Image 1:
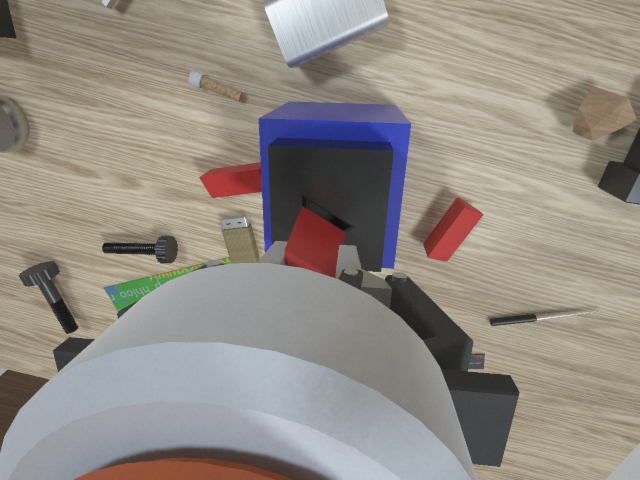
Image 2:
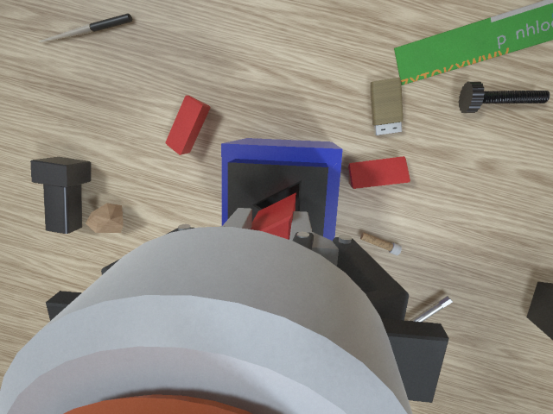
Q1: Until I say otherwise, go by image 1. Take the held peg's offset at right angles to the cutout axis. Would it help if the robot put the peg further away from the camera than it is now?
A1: Yes
